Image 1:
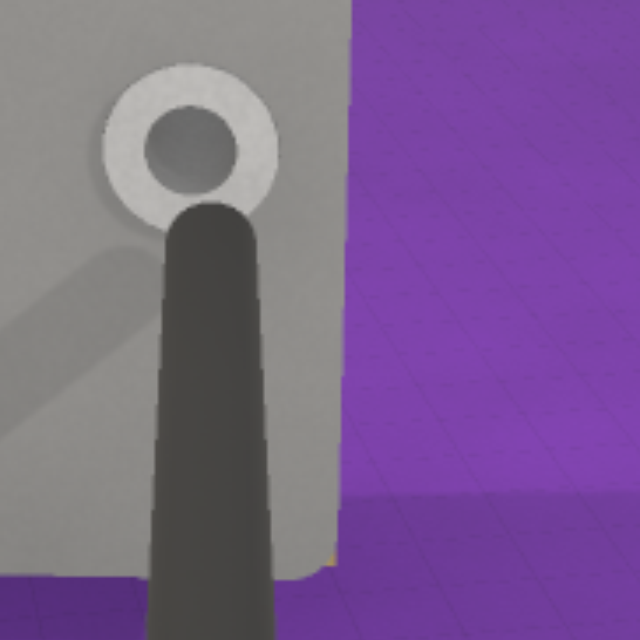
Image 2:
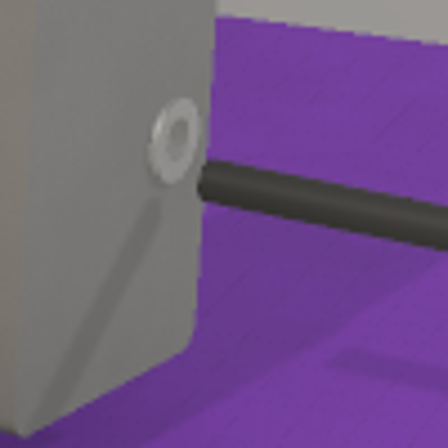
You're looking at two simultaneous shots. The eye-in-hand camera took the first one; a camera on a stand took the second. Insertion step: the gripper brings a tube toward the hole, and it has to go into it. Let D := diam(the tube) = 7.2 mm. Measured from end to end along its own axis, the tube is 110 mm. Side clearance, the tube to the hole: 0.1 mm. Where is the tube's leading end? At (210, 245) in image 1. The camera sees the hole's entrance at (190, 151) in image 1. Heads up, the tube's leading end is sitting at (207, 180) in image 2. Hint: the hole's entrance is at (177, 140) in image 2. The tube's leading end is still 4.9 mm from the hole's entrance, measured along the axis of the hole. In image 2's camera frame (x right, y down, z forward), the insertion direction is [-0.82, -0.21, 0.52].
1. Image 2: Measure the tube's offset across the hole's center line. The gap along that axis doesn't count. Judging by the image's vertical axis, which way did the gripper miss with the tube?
Down
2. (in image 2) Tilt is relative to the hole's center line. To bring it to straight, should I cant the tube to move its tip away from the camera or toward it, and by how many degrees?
Tip away from the camera, 2°
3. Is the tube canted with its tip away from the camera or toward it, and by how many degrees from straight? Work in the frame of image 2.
Tip toward the camera, 2°
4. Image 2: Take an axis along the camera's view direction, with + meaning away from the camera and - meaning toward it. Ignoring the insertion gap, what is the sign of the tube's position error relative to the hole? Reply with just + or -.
+
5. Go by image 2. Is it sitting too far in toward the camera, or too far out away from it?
Too far out away from it
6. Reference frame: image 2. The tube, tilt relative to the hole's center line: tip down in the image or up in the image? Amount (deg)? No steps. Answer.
1° down
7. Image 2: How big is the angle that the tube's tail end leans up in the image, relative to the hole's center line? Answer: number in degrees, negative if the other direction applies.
+1
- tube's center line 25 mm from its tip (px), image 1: (210, 367)
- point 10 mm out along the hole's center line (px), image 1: (183, 191)
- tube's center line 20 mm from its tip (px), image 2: (320, 203)
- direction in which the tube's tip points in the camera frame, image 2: [-0.85, -0.20, 0.49]
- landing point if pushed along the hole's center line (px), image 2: (181, 174)
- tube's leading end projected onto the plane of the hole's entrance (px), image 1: (213, 225)
